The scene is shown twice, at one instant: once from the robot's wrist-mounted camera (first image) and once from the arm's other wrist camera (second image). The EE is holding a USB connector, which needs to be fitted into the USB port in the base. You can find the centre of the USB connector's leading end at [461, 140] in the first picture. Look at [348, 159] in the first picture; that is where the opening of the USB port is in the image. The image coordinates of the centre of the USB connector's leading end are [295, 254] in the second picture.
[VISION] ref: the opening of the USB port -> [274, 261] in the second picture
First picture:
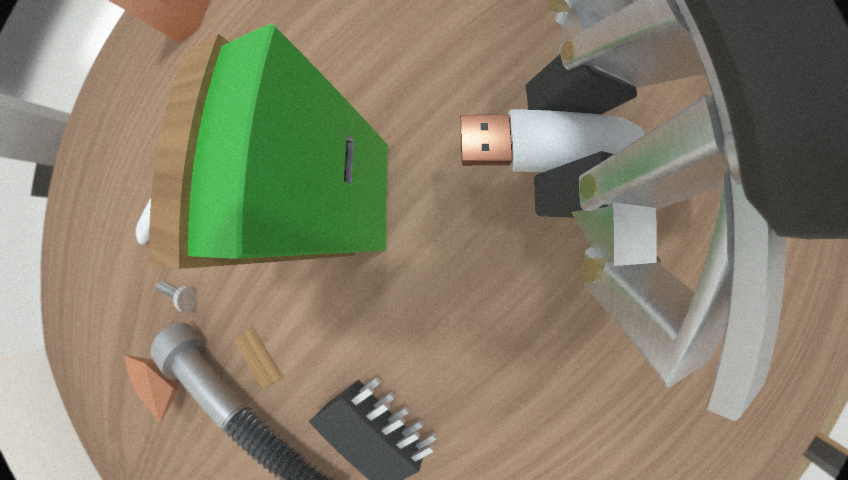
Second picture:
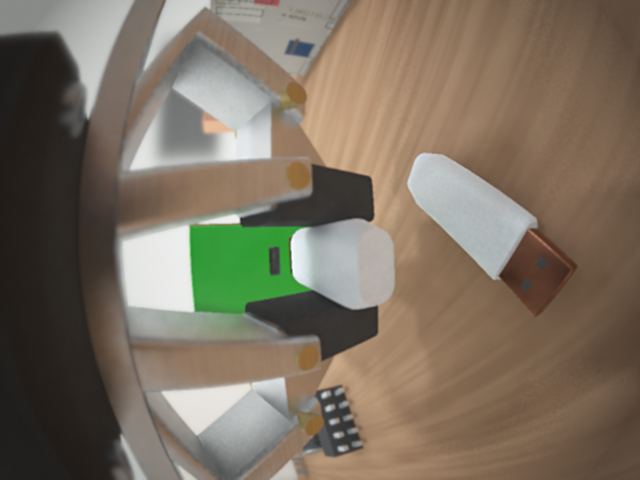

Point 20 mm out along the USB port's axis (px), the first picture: [426, 153]
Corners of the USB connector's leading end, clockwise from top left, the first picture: [460, 114], [461, 121], [462, 166], [461, 161]
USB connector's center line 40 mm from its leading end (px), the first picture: [614, 145]
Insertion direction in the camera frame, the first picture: [-0.99, 0.00, 0.17]
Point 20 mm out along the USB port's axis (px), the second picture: [284, 264]
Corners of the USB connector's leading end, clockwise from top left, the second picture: [288, 236], [301, 235], [303, 272], [290, 273]
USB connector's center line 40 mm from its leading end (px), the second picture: [352, 263]
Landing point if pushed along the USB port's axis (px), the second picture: [279, 251]
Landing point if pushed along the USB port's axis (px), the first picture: [353, 148]
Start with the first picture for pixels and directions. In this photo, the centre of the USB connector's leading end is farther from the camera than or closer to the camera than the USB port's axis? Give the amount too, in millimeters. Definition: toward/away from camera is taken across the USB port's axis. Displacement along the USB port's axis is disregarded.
Farther, 3.3 mm
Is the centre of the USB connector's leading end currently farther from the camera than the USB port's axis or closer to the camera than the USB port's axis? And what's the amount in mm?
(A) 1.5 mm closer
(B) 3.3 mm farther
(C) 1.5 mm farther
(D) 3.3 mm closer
B
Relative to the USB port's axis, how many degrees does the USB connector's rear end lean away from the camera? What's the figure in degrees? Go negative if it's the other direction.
0.0
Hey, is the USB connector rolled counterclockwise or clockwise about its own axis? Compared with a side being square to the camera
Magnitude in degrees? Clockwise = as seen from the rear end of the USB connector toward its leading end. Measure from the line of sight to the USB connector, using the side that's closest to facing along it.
Clockwise, 19.6°
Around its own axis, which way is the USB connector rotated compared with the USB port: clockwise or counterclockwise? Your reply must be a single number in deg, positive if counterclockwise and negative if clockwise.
0.7
